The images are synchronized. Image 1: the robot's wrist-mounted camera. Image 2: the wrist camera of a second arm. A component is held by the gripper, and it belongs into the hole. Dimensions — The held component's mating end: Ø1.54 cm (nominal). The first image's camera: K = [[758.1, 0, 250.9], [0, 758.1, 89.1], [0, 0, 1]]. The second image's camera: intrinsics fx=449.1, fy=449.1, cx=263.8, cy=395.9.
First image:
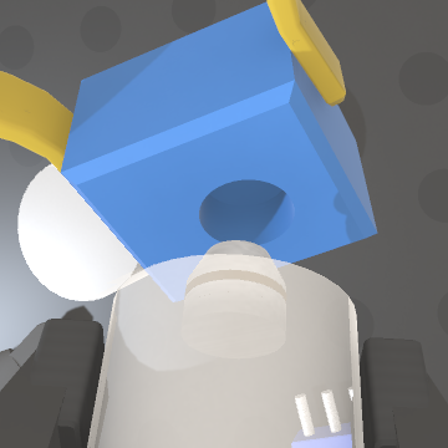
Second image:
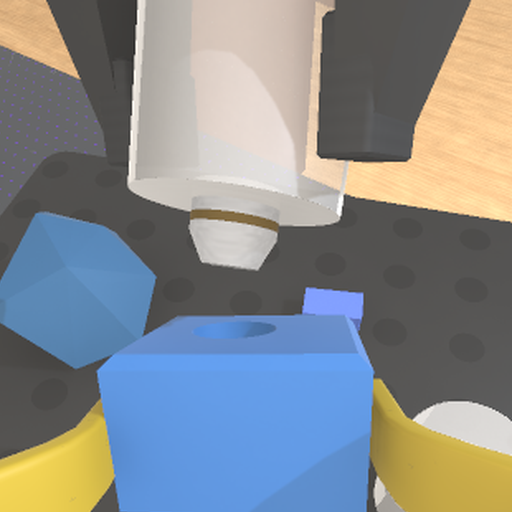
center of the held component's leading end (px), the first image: (238,257)
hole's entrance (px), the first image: (246,214)
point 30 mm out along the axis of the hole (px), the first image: (255,369)
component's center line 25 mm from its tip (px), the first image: (228,419)
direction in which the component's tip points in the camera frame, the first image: [0.04, -0.73, 0.68]
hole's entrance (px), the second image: (234,329)
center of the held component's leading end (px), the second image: (229,266)
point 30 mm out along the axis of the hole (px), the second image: (225,157)
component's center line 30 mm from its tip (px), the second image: (250,76)
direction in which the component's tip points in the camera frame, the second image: [-0.13, 0.96, 0.24]
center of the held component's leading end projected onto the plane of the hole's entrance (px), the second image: (233,332)
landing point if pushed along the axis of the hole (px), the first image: (236,202)
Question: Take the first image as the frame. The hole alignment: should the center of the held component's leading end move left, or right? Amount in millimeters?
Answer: right, 1.8 mm
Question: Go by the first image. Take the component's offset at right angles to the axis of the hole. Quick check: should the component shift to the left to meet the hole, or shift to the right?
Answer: It should shift to the right.
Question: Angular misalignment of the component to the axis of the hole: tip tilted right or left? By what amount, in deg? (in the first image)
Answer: right, 5 degrees
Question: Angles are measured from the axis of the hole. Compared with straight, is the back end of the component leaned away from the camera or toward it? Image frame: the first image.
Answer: Away from the camera
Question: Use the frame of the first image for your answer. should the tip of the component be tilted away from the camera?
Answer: yes
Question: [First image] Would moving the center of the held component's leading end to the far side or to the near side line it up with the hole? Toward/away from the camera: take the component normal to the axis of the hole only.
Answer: far side
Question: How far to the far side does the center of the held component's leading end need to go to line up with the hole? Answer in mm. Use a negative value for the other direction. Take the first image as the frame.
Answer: +3.0
